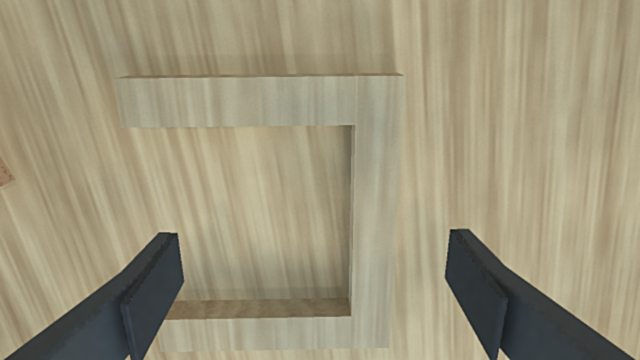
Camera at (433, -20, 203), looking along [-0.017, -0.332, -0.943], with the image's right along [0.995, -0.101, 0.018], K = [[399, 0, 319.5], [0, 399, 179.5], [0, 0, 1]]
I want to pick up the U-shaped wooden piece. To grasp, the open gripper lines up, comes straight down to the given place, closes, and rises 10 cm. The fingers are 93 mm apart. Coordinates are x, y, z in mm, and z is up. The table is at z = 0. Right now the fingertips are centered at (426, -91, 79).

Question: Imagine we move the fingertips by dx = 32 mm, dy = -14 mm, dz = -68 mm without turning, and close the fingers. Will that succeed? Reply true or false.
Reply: true

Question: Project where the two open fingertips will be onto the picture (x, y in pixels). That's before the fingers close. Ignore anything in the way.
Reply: (289, 207) and (467, 205)

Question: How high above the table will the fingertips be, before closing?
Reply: 11 mm
